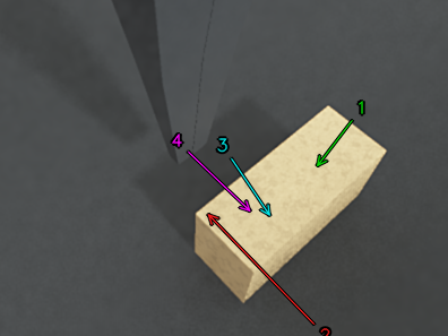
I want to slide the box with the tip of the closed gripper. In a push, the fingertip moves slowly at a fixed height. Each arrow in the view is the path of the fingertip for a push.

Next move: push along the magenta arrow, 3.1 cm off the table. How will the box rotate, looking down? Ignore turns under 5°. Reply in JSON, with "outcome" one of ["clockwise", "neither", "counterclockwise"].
{"outcome": "counterclockwise"}
